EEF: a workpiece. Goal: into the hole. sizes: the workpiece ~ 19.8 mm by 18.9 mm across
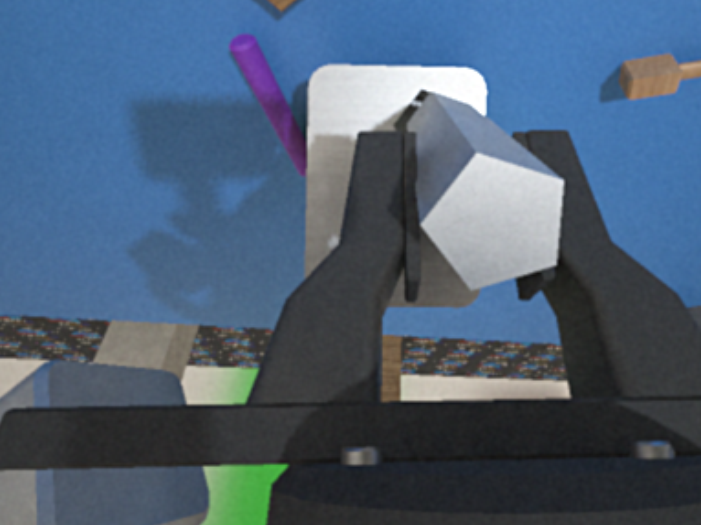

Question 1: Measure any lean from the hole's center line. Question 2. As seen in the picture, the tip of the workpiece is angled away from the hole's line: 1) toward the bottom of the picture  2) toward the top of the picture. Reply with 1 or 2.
2
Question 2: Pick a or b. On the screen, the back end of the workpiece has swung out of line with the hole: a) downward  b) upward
a
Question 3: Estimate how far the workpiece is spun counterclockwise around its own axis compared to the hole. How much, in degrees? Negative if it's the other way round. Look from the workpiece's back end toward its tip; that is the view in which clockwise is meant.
1
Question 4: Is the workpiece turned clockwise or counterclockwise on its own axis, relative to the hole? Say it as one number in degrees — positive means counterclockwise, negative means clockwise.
1
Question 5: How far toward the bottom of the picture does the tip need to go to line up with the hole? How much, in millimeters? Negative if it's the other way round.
0.8
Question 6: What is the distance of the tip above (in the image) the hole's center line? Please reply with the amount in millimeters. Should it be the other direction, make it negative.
0.8
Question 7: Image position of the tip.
(441, 123)
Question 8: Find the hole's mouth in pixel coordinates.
(432, 126)
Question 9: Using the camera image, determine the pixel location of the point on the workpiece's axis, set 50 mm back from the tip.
(471, 176)
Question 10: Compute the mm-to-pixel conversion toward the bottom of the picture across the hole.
3.3
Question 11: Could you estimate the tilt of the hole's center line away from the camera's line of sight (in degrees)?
5°
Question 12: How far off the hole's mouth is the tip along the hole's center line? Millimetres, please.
Hard to tell when looking along the axis: about 0 to 11 mm. A look from the side would settle it.
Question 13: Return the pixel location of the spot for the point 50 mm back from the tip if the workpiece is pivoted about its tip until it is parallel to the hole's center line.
(471, 119)
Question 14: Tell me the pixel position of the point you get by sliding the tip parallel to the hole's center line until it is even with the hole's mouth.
(440, 123)
